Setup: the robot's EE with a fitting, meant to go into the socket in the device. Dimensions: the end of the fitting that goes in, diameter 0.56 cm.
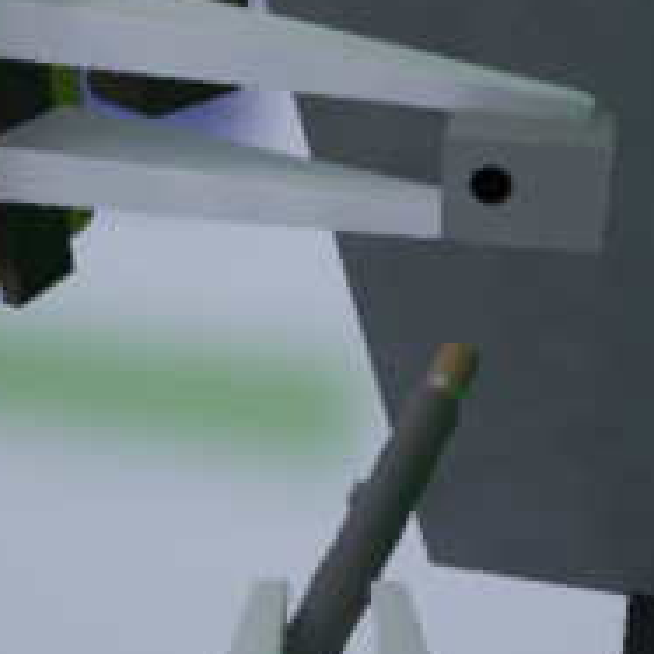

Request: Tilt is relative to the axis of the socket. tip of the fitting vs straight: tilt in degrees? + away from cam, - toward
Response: -18°
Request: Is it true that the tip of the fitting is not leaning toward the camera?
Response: No
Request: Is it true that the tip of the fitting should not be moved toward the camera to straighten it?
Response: Yes
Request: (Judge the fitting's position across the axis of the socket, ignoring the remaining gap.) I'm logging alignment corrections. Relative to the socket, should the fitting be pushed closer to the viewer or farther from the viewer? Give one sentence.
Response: It should be pushed closer to the viewer.
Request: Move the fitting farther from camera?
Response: No
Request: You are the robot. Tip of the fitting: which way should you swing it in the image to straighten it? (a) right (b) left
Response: b
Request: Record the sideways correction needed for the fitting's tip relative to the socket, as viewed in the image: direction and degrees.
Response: Left, 12°
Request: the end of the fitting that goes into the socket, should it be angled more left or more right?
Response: left
